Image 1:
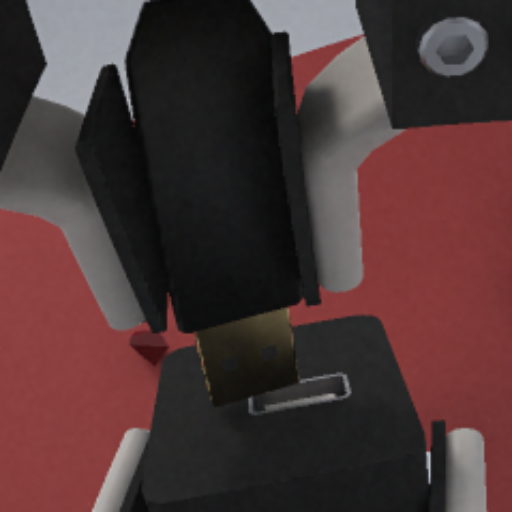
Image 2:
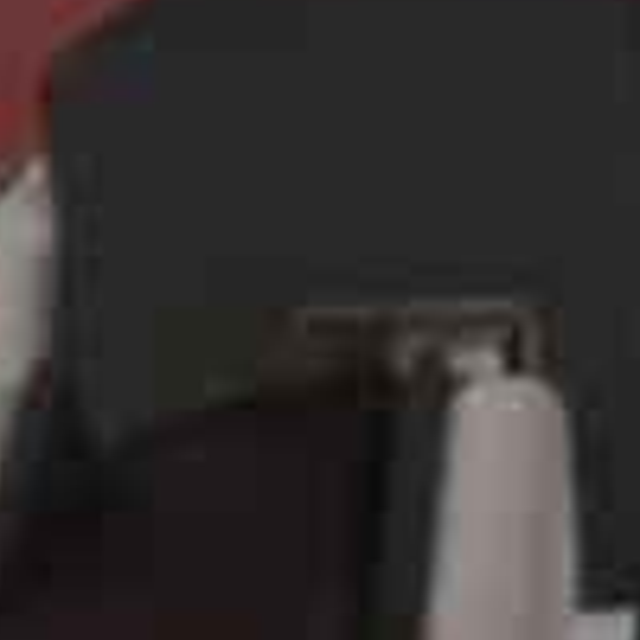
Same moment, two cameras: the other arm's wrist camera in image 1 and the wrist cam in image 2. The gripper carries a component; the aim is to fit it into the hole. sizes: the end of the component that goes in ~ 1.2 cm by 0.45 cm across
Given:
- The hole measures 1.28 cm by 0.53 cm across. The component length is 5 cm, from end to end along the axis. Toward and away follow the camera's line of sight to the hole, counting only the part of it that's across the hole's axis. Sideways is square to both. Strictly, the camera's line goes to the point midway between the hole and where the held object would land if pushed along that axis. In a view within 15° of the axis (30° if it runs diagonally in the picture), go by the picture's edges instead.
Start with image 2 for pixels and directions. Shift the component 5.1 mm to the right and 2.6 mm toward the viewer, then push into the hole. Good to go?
No. Twist the component 11° clockwise, as seen from its tail end. Then make that move, and slide it straight in.
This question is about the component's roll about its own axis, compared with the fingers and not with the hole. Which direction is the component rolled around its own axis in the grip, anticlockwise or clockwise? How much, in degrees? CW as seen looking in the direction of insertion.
Anticlockwise, 13°
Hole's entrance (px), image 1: (298, 393)
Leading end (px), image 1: (254, 387)
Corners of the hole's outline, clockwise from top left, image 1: (252, 391), (342, 375), (347, 395), (252, 413)
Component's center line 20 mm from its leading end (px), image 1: (226, 247)
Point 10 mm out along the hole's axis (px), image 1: (286, 328)
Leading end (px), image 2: (313, 373)
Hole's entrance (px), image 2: (416, 356)
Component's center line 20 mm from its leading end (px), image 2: (246, 525)
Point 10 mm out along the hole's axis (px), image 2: (391, 423)
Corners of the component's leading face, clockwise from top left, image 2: (205, 362), (401, 312), (424, 384), (229, 432)
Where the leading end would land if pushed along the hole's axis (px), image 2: (320, 359)
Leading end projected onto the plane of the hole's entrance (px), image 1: (257, 401)
